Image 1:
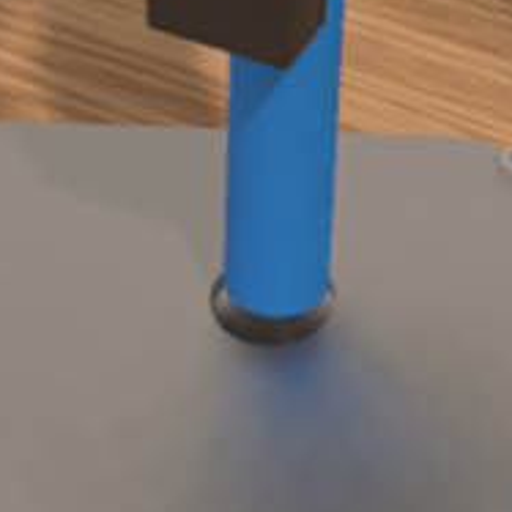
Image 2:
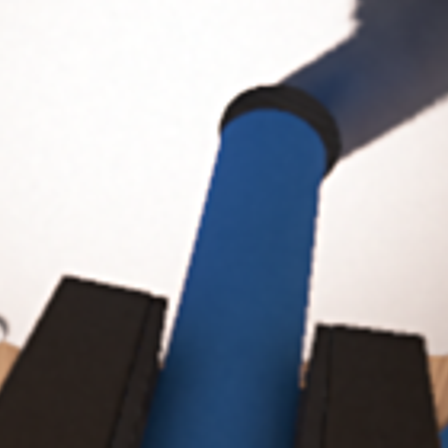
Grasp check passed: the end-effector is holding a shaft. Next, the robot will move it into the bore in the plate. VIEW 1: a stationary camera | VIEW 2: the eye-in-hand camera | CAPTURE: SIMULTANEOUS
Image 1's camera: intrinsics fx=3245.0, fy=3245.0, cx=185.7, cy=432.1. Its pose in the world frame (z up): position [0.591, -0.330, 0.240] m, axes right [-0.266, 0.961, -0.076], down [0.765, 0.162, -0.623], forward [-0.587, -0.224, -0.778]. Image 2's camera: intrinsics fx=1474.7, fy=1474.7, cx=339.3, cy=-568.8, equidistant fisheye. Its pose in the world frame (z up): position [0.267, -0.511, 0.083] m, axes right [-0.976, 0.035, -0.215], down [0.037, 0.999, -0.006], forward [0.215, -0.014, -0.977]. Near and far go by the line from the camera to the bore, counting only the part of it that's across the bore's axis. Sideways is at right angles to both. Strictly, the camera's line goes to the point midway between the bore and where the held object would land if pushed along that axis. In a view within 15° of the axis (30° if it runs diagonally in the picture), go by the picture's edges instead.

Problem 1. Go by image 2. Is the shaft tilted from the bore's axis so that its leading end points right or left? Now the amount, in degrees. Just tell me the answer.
left, 9.9 degrees

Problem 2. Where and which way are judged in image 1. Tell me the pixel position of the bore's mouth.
(272, 298)

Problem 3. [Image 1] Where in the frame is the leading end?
(275, 281)

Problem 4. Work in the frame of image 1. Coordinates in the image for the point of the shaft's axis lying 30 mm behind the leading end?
(283, 101)

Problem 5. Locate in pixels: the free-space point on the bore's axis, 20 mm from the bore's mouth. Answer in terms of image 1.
(263, 197)

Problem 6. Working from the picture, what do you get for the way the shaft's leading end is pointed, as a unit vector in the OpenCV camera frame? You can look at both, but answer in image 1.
[-0.01, 0.74, 0.67]

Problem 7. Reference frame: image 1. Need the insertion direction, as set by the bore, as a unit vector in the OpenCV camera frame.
[0.08, 0.62, 0.78]

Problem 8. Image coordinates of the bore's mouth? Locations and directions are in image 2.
(278, 139)

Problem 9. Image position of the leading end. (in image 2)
(270, 156)

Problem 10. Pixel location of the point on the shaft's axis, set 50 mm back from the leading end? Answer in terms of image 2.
(228, 389)

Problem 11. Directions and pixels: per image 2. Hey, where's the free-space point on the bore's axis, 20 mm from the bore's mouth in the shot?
(236, 209)

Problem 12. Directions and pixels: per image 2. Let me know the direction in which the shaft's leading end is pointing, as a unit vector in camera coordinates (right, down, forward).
[0.04, -0.03, 1.00]

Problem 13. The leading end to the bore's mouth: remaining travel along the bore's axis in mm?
3.8 mm

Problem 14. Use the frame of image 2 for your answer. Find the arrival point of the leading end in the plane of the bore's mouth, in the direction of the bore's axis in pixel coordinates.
(277, 144)

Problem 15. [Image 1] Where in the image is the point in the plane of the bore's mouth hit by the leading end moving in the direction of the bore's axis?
(277, 299)

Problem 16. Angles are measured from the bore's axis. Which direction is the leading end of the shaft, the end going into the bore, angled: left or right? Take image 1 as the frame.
left

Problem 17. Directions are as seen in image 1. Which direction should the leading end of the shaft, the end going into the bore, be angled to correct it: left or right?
right
